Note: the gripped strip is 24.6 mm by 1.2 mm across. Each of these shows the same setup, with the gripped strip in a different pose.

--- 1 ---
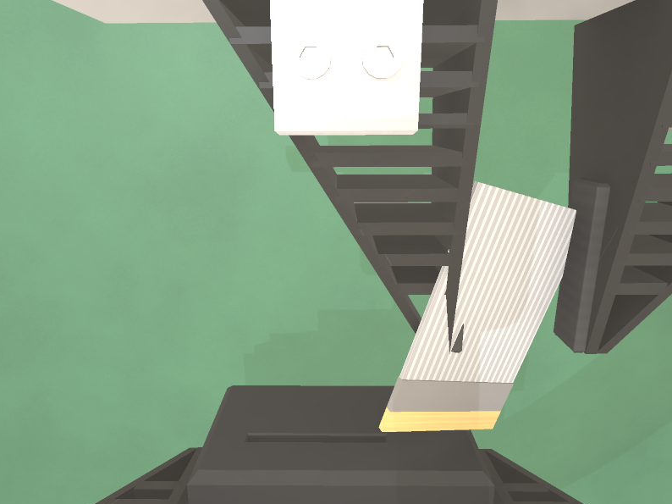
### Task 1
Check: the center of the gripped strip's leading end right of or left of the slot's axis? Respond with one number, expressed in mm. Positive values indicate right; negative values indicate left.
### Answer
21.7
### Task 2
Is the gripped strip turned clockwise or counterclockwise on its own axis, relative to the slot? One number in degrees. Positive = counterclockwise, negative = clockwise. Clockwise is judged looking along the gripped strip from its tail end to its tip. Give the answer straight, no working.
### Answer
23.3
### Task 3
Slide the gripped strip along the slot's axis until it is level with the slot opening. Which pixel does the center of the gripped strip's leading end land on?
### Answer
(438, 445)

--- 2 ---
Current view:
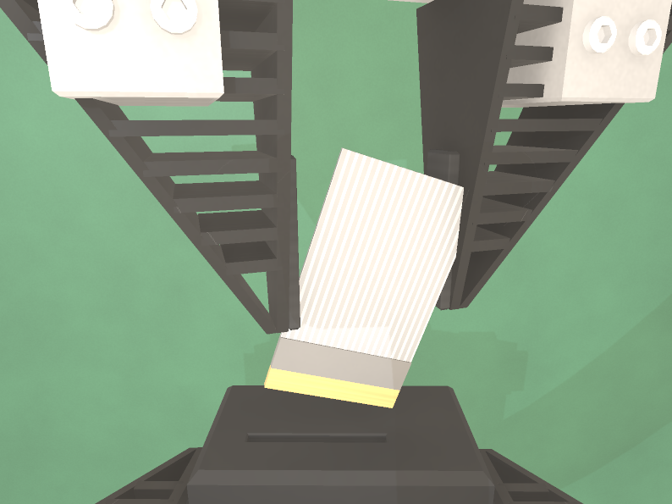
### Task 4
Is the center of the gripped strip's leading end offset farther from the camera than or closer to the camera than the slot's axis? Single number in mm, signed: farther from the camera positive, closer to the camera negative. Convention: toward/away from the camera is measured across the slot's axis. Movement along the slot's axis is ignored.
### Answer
1.3
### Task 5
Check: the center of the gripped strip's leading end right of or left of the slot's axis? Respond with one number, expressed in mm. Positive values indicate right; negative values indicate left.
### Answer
2.6
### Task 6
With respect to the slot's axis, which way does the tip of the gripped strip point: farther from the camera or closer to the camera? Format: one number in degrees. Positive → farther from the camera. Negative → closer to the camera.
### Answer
1.5
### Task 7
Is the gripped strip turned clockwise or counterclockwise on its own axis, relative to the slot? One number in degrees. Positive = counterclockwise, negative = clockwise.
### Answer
12.2
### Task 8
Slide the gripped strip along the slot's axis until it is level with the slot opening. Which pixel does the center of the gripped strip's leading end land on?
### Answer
(330, 432)

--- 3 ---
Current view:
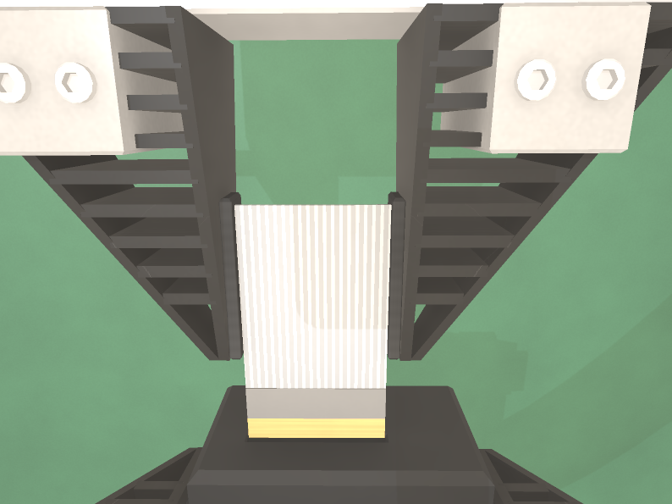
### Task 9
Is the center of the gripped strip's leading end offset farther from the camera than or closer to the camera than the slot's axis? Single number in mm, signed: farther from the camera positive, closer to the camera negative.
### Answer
0.0
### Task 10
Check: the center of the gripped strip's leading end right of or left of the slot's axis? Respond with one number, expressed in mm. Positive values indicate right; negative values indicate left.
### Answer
0.0
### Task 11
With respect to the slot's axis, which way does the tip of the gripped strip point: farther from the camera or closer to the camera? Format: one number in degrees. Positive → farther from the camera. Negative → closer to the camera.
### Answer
0.0
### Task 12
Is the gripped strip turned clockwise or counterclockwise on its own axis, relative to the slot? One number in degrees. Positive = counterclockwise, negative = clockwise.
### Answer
0.0
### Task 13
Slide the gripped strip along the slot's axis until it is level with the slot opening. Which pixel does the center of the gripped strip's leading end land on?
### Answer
(316, 437)

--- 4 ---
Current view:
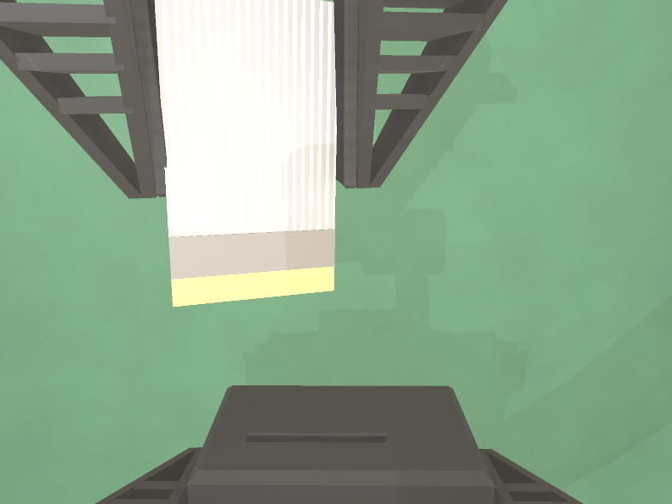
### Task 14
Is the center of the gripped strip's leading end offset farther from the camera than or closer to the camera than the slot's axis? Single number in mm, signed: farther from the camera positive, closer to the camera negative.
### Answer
-5.0
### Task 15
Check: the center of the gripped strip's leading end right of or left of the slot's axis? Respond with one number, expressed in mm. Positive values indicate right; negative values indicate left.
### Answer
-9.0
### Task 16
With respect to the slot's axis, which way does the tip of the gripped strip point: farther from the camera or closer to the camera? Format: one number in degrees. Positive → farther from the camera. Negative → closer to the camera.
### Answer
-2.9
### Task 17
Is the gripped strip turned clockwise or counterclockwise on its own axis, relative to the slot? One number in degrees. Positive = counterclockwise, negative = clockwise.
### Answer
22.5
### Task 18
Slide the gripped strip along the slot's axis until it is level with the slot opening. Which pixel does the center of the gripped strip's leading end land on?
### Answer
(266, 460)

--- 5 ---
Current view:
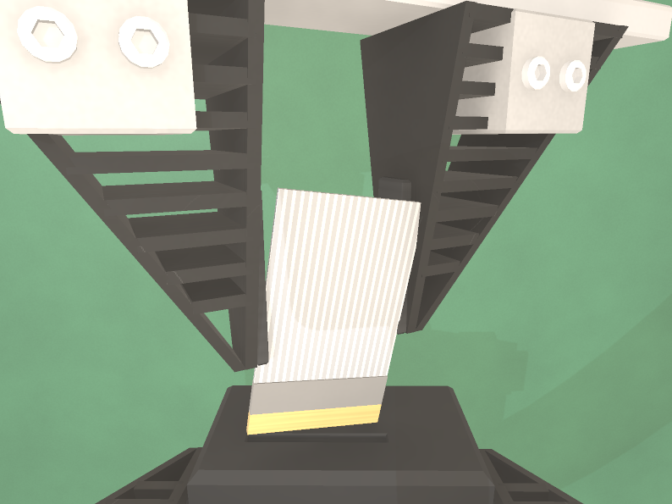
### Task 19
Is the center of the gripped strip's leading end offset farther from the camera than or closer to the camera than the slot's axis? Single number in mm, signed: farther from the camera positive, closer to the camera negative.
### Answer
-0.2
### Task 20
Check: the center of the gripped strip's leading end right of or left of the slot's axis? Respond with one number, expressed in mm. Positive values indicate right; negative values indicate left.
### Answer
-0.3
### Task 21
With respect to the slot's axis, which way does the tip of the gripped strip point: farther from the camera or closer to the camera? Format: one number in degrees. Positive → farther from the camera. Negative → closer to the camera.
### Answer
2.0
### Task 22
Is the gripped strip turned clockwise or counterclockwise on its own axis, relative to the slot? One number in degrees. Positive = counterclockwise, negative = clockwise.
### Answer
20.2
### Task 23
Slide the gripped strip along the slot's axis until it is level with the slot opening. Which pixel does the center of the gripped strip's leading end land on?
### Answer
(315, 438)

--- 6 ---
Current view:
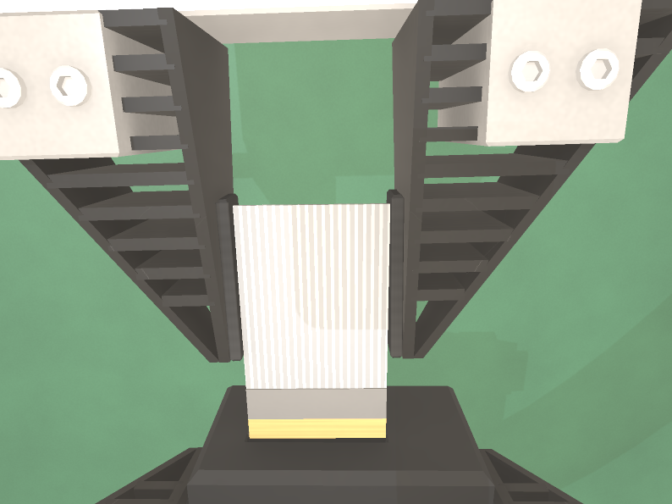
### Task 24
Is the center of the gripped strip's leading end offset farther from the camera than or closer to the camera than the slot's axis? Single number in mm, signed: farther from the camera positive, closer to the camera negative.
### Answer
-0.2
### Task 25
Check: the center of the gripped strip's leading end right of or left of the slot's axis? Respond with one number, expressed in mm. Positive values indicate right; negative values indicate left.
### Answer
0.2
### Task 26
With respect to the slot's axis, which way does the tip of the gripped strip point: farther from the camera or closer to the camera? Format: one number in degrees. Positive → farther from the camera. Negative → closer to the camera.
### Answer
0.0
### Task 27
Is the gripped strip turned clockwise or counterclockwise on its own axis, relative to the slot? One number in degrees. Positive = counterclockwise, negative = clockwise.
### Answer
0.0
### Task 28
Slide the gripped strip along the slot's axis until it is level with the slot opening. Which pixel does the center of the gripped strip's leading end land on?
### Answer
(317, 438)

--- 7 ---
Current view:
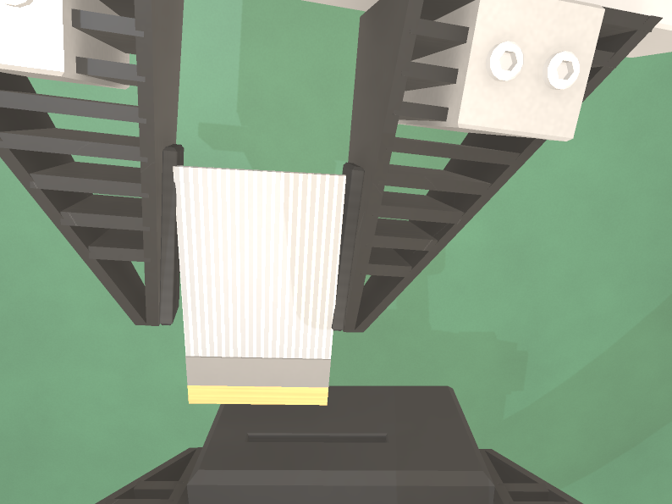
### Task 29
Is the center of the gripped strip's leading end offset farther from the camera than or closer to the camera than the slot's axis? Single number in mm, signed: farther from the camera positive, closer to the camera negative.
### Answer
2.2
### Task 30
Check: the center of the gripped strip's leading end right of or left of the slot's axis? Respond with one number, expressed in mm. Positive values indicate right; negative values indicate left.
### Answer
-10.2
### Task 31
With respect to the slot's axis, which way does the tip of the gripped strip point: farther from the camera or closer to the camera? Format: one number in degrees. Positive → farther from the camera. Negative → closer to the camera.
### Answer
8.4
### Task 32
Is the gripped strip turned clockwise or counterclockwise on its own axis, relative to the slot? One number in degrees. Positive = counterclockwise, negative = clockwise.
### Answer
4.4
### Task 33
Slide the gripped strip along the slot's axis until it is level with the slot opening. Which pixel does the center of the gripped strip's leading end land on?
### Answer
(260, 434)

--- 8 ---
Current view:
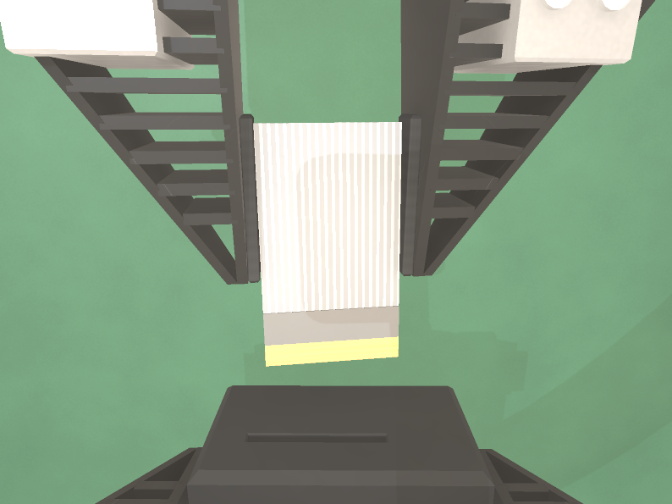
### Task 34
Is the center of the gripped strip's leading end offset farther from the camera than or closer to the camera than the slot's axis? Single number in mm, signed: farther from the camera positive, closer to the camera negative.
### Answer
5.1
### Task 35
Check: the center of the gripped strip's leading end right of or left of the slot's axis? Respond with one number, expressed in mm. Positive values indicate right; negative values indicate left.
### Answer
3.1
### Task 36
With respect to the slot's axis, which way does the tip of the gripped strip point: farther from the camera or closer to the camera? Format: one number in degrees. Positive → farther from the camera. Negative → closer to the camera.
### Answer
-2.9
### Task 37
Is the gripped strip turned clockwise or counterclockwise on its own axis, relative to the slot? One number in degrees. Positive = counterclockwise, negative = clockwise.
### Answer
8.0
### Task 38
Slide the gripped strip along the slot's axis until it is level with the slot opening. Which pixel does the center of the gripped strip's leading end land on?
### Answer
(333, 420)
